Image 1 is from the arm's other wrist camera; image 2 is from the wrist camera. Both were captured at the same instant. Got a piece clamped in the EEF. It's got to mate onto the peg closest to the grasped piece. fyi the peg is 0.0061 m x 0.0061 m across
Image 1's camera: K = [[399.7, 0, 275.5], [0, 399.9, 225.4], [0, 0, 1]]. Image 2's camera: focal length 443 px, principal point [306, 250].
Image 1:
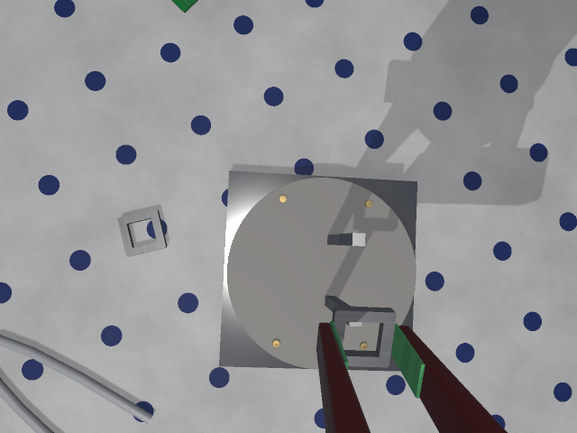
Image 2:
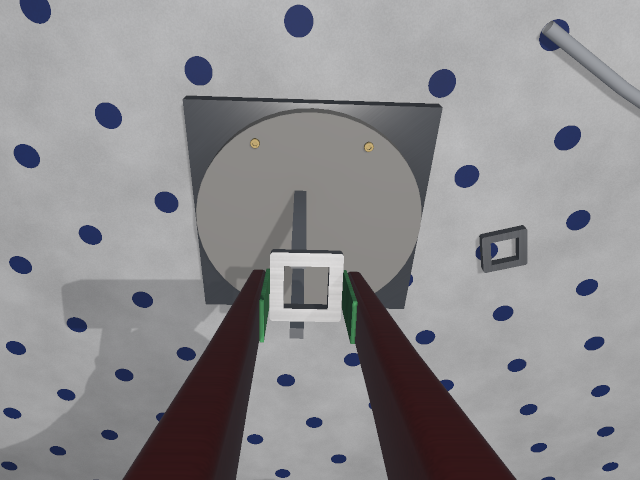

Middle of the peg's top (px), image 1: [355, 319]
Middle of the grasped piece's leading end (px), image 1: [359, 333]
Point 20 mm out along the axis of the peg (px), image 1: [368, 329]
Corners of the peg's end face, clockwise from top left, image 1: [349, 313], [362, 313], [361, 326], [349, 326]
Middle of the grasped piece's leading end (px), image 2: [305, 283]
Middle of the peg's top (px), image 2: [298, 262]
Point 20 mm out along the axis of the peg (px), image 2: [297, 293]
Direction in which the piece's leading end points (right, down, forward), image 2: [-0.02, -0.27, 0.96]
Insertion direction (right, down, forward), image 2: [0.00, -0.53, 0.85]
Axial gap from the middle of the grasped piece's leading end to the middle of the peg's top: 17.6 mm
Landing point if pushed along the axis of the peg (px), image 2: [305, 256]
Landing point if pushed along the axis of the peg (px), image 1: [349, 325]
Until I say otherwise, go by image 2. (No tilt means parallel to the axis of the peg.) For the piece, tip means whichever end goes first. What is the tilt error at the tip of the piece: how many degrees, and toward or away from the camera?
17° away from the camera
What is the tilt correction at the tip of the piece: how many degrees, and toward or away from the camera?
17° toward the camera
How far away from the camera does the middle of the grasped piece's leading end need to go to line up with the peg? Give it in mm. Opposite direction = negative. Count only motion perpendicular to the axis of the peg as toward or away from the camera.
2.5
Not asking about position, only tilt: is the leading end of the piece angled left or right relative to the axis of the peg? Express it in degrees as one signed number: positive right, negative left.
-1
